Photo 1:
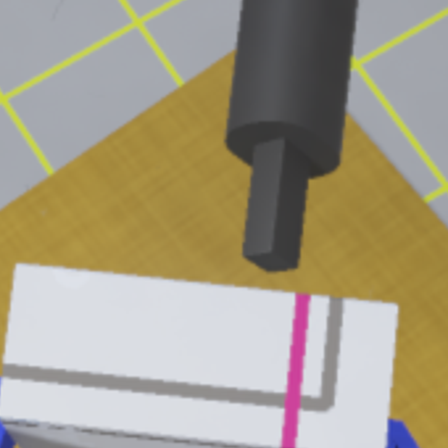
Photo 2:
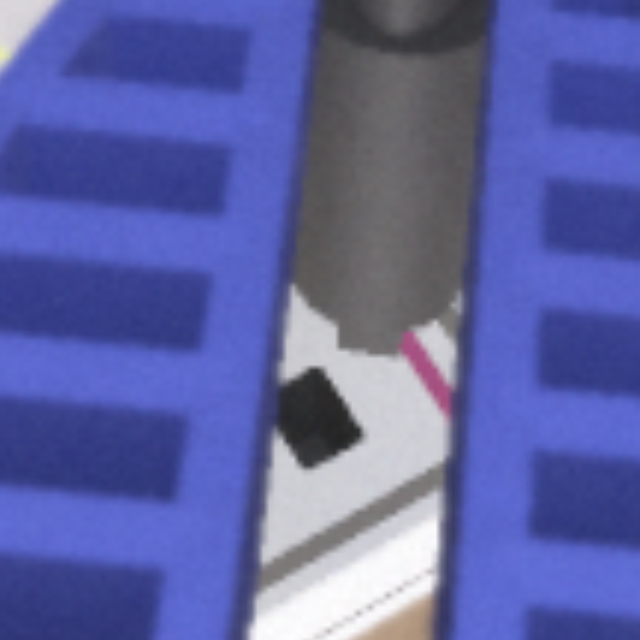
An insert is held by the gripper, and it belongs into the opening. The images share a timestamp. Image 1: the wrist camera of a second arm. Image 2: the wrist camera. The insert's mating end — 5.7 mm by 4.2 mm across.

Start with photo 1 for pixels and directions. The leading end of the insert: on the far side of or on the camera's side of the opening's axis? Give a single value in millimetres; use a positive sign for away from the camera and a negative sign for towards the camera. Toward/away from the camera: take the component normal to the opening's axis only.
1.8

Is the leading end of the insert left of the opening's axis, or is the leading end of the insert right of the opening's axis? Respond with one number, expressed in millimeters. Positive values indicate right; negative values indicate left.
5.6

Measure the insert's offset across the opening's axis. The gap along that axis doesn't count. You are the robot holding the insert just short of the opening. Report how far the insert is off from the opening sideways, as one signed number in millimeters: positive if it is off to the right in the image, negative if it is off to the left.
+5.6 mm

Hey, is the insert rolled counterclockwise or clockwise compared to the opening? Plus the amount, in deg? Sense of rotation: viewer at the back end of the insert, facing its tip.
40° clockwise

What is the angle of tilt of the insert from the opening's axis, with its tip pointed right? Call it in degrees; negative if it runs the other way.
-1

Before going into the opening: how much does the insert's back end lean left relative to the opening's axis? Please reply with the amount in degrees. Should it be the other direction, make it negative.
-1
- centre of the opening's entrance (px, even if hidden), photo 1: (214, 316)
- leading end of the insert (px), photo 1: (270, 262)
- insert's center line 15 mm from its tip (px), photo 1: (284, 136)
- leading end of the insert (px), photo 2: (373, 317)
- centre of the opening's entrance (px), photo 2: (312, 417)
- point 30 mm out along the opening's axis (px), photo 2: (317, 223)
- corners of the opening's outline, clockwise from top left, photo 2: (256, 397), (319, 362), (368, 438), (305, 473)
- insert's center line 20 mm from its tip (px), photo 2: (387, 176)
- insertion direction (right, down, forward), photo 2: [-0.05, 0.47, 0.88]
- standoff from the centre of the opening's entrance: 7.3 mm
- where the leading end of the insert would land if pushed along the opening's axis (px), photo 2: (370, 360)
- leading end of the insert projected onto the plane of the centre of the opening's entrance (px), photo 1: (263, 325)
